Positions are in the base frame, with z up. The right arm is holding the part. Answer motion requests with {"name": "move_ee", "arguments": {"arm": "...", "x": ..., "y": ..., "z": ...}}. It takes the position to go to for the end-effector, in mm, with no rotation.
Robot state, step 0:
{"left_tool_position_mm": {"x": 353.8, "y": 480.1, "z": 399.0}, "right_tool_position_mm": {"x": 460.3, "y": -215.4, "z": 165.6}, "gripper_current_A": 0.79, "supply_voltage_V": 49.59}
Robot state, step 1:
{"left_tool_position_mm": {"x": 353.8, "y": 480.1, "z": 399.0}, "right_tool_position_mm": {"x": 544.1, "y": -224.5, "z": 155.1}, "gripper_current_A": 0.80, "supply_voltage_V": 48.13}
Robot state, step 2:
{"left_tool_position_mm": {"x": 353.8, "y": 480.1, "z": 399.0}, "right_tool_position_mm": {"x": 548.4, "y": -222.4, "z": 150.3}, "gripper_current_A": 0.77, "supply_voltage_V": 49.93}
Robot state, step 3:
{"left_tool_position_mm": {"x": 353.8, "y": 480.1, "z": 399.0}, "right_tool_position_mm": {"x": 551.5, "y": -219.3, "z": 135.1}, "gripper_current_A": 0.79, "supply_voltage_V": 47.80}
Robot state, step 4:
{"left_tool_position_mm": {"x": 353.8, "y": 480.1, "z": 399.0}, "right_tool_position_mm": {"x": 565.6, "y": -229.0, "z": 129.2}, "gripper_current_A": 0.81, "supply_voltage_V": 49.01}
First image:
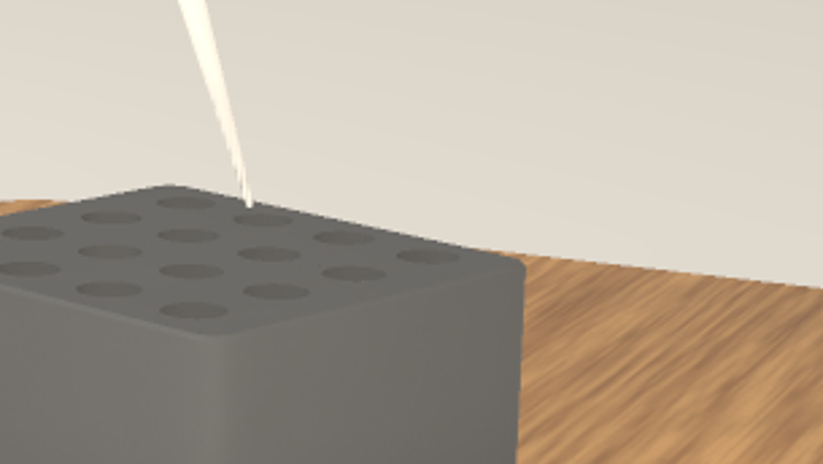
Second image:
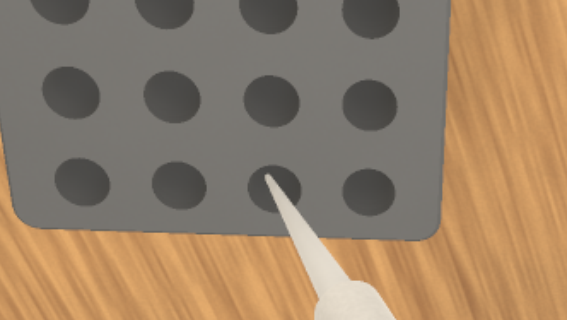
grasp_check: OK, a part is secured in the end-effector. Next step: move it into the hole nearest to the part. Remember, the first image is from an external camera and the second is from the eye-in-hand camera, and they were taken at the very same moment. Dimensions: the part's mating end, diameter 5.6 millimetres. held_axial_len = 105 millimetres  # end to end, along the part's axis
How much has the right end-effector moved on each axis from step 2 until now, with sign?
{"x": 17.2, "y": -6.6, "z": -21.1}
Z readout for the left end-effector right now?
399.0 mm
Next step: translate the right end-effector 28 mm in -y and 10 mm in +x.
{"name": "move_ee", "arguments": {"arm": "right", "x": 575.6, "y": -257.0, "z": 129.2}}
